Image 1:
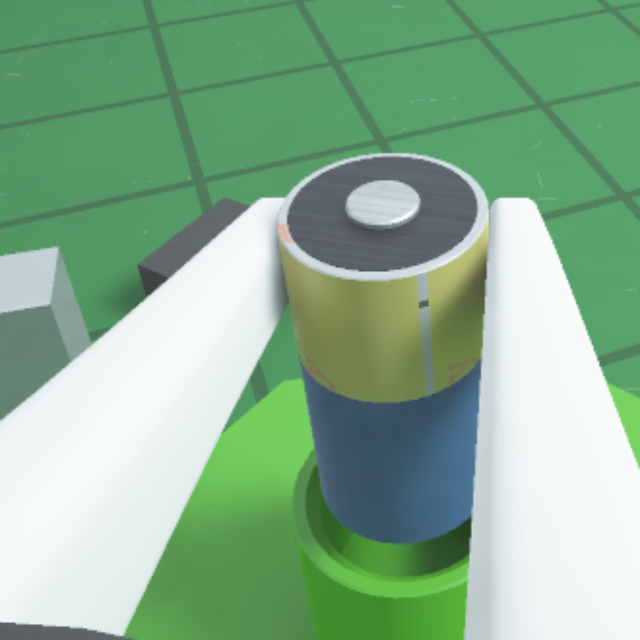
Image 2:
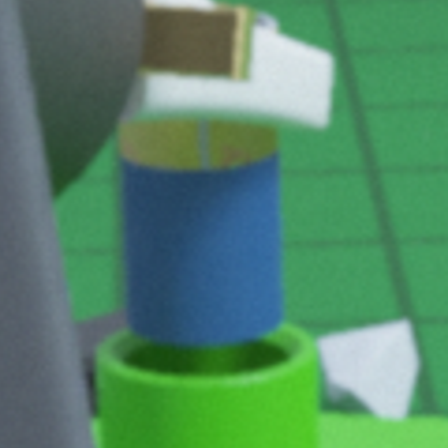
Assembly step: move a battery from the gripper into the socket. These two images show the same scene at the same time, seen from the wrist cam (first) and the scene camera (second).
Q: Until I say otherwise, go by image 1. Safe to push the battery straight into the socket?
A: Yes. It's lined up and straight, so slide it straight in.
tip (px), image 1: (407, 470)
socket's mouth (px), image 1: (409, 488)
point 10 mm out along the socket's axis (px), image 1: (405, 445)
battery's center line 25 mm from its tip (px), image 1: (396, 353)
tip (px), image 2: (204, 322)
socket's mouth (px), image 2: (206, 348)
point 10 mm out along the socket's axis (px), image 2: (204, 289)
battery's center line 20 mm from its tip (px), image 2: (201, 205)
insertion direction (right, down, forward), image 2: [0.04, 0.97, 0.24]
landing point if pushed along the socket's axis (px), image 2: (205, 348)
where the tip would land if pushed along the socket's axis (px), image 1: (408, 489)

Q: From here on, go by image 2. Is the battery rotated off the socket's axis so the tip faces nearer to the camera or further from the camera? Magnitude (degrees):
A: 0.0 deg

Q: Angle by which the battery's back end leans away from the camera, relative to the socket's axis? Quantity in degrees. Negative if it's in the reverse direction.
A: 0.0
